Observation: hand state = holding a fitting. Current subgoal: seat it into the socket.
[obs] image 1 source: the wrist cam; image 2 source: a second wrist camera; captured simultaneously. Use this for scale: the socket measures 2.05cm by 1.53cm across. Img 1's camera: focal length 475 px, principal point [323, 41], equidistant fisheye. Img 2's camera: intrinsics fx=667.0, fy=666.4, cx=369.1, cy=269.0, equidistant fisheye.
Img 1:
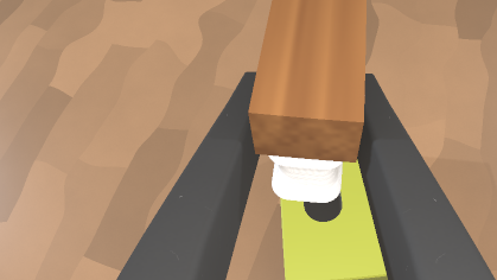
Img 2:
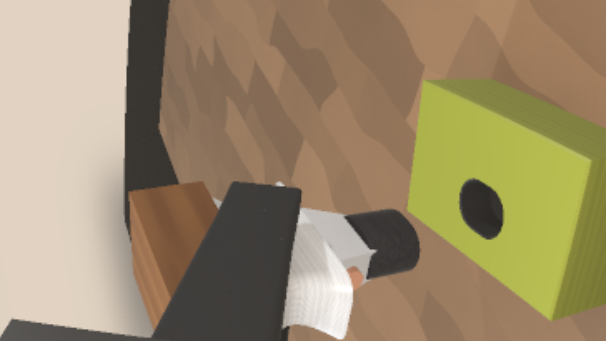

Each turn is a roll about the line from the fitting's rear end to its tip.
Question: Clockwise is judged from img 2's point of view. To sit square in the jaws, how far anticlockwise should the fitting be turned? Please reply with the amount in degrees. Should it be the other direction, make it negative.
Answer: 5
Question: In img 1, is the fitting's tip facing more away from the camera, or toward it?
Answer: away
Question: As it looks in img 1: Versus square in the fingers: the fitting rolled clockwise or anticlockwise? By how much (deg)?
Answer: clockwise, 5 degrees
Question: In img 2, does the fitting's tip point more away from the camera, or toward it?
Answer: away
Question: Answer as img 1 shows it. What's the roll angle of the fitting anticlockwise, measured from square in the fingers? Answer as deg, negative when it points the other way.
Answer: -5
